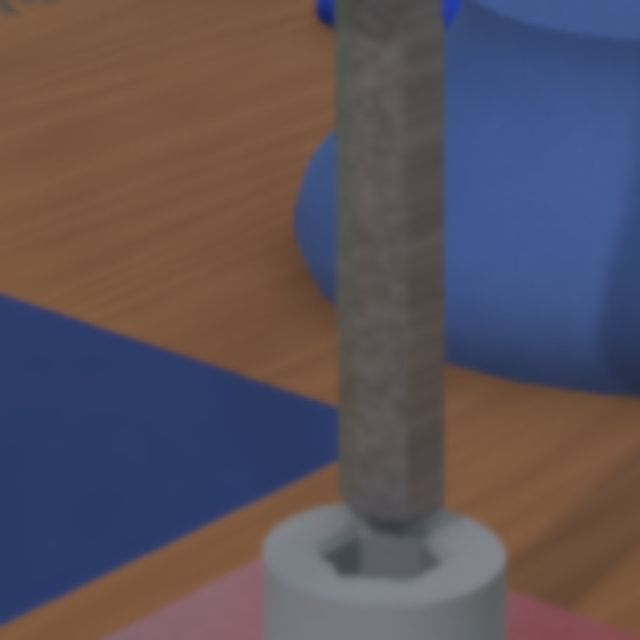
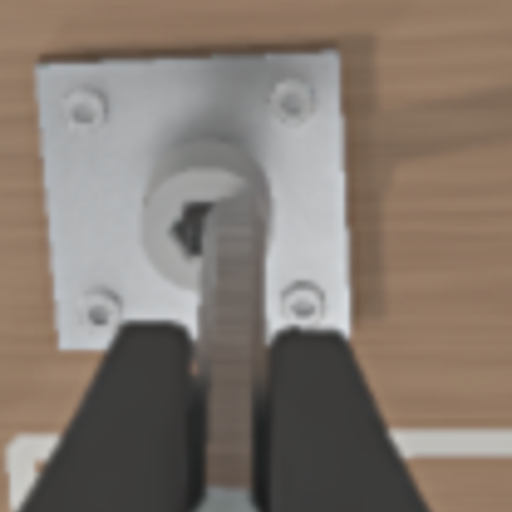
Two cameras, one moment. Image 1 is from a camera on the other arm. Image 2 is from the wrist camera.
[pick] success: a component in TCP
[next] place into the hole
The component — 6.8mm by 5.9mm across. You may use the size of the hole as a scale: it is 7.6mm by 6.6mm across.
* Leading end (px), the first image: (391, 505)
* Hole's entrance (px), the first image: (383, 551)
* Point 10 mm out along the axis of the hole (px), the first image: (382, 404)
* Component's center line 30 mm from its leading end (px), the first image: (388, 59)
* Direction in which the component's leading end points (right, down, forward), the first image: [0.04, 0.97, 0.25]
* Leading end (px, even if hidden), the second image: (234, 219)
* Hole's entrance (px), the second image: (206, 231)
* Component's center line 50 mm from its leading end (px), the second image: (228, 457)
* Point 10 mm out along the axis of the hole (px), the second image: (203, 268)
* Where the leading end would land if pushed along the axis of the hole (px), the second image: (234, 214)
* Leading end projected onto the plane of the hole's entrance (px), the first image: (391, 525)

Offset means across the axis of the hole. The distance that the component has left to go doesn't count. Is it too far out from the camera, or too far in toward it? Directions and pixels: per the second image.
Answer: Too far in toward the camera, 2.2 mm.

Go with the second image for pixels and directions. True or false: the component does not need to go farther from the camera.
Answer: False

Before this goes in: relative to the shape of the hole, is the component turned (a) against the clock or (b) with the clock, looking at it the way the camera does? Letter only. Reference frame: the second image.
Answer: b
